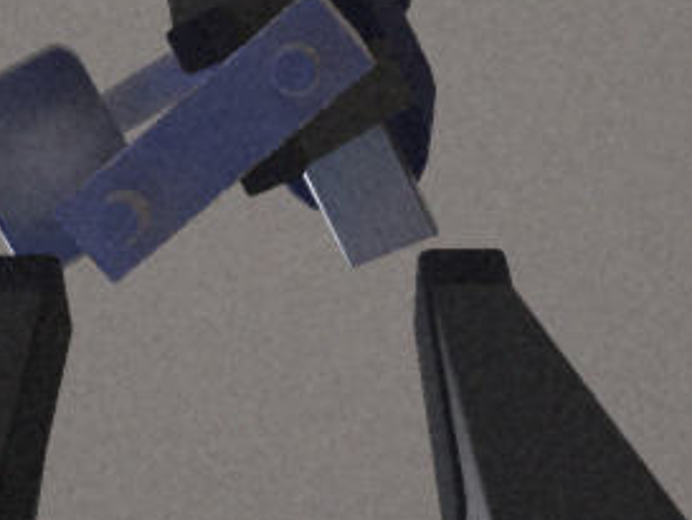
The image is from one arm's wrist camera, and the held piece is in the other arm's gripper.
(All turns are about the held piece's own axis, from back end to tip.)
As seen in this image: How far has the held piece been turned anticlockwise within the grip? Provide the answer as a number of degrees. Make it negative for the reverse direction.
14.6

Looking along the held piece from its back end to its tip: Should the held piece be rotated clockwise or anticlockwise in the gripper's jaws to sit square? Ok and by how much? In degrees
14.6° anticlockwise

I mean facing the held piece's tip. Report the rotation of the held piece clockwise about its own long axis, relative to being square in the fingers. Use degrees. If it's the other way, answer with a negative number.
-14.6

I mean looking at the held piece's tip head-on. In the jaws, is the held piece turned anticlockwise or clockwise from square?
Anticlockwise
